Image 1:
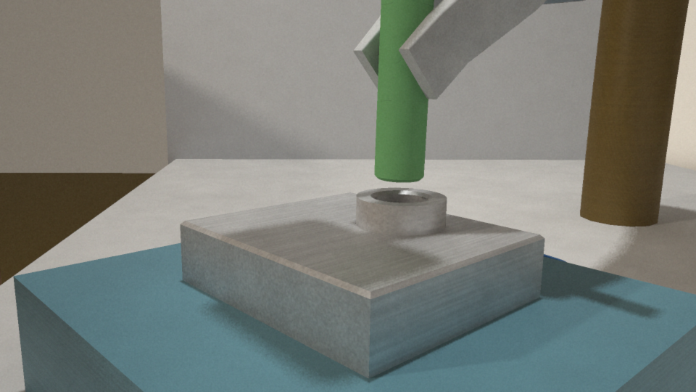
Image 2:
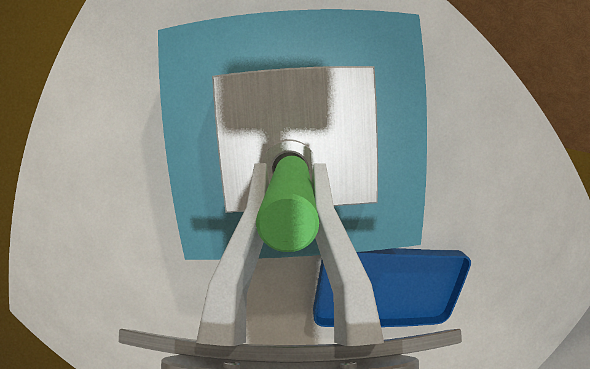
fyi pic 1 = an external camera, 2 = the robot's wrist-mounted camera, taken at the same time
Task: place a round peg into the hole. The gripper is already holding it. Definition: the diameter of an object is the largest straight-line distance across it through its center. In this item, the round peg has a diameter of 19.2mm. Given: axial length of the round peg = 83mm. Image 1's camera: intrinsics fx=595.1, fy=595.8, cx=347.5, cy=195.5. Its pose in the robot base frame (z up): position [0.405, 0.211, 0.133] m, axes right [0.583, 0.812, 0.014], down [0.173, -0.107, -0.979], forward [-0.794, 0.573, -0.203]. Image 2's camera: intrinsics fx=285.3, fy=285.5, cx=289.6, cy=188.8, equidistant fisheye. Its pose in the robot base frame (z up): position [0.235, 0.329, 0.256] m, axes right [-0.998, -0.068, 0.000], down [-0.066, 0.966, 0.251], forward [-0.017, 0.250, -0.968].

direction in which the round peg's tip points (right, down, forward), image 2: [0.02, -0.25, 0.97]
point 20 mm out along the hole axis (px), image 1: (403, 145)
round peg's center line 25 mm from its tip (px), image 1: (402, 113)
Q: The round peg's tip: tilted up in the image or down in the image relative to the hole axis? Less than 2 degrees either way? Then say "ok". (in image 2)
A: ok
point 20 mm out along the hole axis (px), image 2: (289, 176)
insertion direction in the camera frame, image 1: [-0.01, 0.98, 0.20]
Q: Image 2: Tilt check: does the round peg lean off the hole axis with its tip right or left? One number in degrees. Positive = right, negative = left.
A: +1
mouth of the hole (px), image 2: (289, 170)
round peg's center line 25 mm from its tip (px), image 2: (291, 181)
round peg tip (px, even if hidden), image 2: (291, 171)
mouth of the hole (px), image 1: (401, 196)
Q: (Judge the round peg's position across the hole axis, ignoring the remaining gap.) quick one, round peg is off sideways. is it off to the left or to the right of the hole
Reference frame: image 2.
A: to the right
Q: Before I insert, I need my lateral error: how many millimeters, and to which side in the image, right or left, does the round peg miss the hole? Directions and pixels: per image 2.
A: 1.4 mm, right
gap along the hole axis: 6.9 mm
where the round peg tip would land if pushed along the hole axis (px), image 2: (291, 169)
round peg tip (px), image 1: (398, 178)
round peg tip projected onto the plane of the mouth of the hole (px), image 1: (398, 195)
